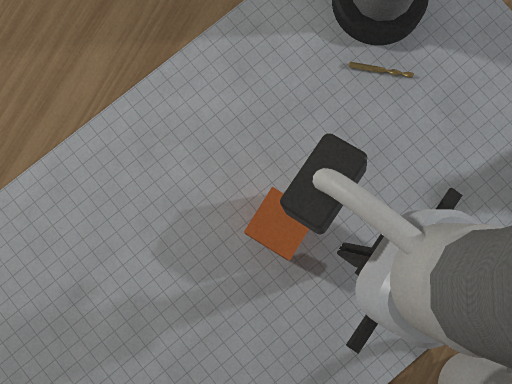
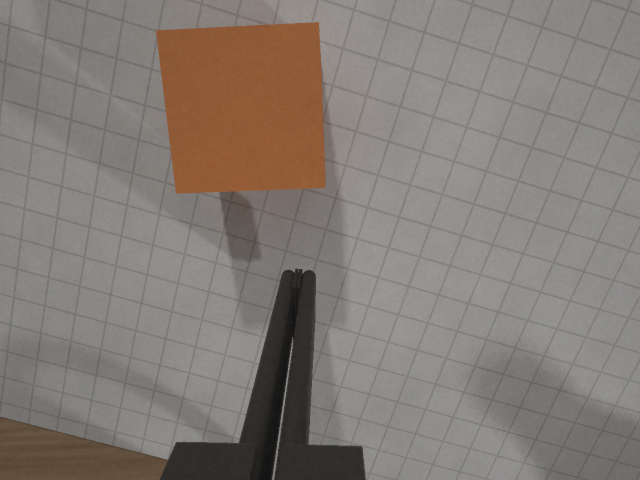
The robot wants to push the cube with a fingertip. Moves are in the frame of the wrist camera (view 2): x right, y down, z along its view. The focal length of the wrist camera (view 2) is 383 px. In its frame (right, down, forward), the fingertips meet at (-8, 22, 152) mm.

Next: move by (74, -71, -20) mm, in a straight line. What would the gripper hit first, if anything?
Nothing
